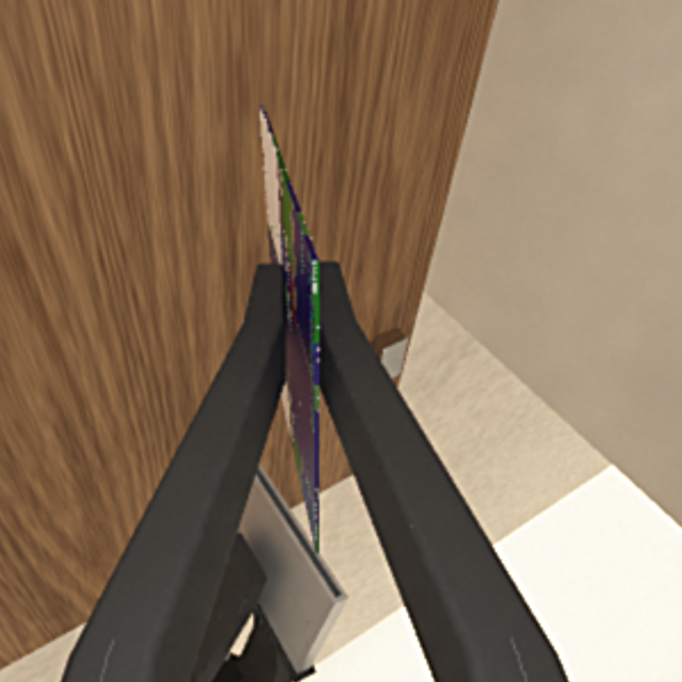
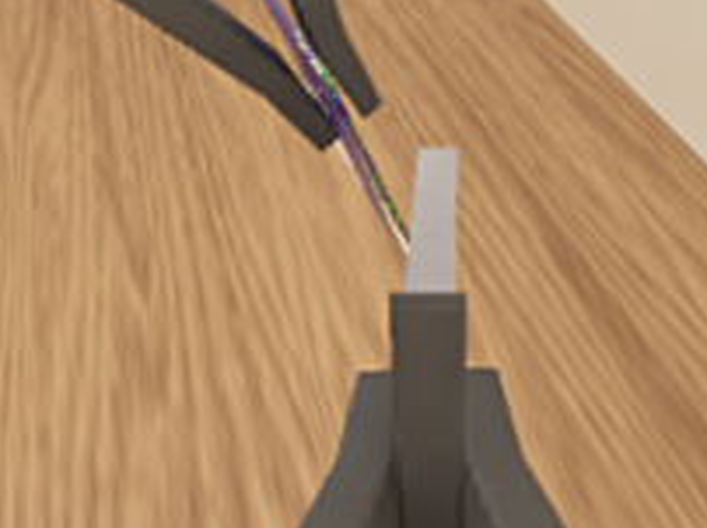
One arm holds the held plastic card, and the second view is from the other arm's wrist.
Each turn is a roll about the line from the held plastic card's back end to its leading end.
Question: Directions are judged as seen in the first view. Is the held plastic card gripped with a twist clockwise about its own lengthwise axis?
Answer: no
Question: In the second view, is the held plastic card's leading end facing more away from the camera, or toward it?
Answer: toward
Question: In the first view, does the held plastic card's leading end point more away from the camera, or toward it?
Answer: away
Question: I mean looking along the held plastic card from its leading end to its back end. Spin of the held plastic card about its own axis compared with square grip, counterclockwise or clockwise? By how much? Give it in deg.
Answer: clockwise, 10 degrees
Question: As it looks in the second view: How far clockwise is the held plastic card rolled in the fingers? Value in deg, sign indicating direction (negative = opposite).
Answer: +10
